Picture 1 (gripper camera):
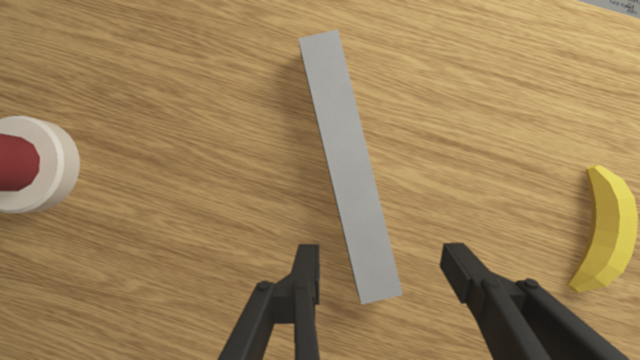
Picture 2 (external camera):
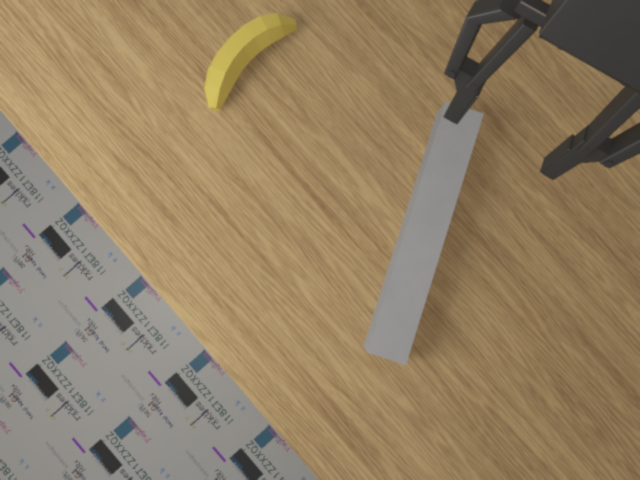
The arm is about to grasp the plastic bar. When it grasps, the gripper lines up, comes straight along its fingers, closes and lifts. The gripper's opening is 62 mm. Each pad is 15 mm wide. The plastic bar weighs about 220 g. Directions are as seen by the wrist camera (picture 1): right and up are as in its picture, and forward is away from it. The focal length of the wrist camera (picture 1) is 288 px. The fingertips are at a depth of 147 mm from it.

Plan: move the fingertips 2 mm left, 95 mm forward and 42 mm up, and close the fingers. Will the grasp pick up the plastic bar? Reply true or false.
false

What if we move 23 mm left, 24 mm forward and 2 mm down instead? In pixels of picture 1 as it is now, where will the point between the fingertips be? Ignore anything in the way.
(332, 248)

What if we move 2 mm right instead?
(384, 255)

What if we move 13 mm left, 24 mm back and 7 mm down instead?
(361, 287)

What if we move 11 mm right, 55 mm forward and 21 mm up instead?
(380, 204)
